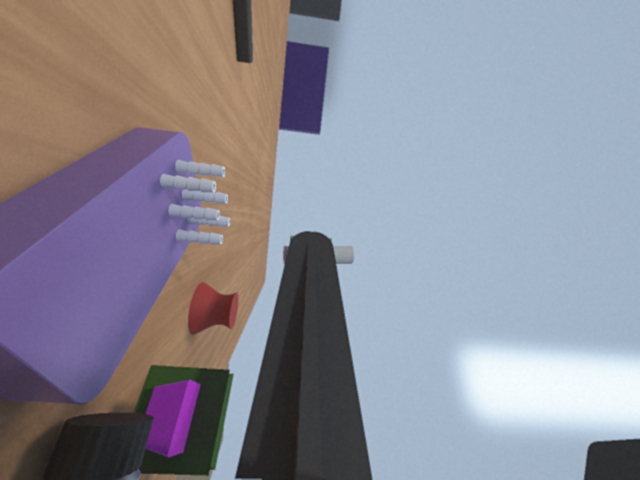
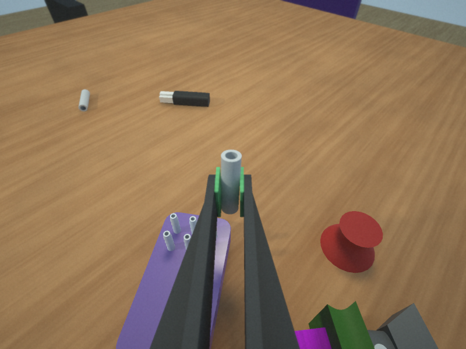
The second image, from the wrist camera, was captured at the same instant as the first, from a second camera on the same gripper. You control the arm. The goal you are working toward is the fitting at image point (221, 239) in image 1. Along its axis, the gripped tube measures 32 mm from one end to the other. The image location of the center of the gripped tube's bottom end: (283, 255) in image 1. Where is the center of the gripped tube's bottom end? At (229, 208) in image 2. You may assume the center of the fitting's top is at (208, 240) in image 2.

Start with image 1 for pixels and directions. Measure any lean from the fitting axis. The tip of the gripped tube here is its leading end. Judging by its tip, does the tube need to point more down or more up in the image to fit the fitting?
up
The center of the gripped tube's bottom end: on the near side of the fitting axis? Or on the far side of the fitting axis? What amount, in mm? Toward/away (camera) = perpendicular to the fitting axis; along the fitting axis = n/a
12 mm to the far side
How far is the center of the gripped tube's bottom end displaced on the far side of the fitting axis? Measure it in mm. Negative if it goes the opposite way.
12
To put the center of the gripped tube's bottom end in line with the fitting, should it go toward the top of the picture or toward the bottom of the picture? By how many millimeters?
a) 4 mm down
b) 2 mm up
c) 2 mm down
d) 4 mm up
d
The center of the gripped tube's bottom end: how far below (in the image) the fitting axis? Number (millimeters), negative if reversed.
4
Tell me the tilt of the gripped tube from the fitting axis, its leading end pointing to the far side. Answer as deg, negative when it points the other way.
-5.1
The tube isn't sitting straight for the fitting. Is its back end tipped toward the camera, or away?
Away
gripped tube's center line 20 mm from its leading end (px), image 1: (326, 254)
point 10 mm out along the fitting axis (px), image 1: (246, 242)
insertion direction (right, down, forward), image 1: [-0.99, -0.10, -0.07]
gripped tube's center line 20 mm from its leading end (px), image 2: (230, 177)
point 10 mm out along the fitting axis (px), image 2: (206, 230)
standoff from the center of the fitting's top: 25 mm
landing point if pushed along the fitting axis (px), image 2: (229, 233)
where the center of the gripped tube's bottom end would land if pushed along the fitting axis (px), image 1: (227, 249)
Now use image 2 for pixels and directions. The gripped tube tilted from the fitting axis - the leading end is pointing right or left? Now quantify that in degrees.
1.3° left
